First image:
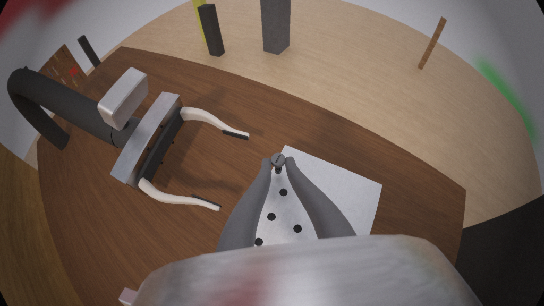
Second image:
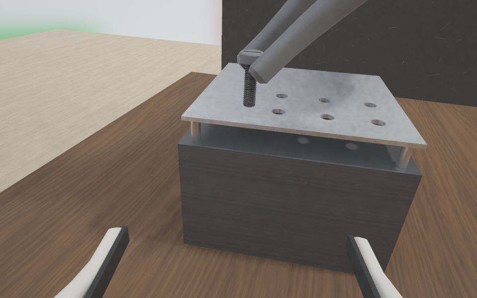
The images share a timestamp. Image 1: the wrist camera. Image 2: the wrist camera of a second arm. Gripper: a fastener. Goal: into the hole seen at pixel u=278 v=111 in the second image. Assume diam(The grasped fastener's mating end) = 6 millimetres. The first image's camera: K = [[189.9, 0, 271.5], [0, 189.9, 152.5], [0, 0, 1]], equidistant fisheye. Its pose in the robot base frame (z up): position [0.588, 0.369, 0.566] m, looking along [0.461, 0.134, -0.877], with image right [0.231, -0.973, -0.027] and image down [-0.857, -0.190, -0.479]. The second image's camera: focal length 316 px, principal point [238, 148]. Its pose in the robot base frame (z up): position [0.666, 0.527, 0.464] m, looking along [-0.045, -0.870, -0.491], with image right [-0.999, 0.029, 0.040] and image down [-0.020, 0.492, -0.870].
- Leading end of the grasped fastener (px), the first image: [278, 171]
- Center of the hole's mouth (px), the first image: [283, 192]
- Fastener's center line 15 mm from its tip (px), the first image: [278, 164]
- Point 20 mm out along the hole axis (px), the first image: [284, 185]
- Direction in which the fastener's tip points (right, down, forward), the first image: [0.03, 0.48, 0.88]
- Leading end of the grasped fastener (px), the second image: [249, 105]
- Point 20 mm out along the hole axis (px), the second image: [282, 73]
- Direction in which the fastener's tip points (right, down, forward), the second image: [-0.04, 0.87, 0.49]
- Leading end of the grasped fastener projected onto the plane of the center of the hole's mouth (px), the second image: [248, 117]
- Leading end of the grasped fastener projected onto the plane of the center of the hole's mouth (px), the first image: [278, 174]
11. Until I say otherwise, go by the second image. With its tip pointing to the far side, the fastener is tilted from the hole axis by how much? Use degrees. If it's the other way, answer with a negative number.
0
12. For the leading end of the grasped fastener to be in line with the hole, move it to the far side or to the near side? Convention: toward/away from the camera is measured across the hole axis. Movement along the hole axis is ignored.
Far side
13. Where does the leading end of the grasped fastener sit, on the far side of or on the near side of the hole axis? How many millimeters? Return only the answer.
Near side, 11 mm
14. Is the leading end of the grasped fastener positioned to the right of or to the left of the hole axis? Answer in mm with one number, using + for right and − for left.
-15
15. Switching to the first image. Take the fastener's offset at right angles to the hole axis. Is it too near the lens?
No
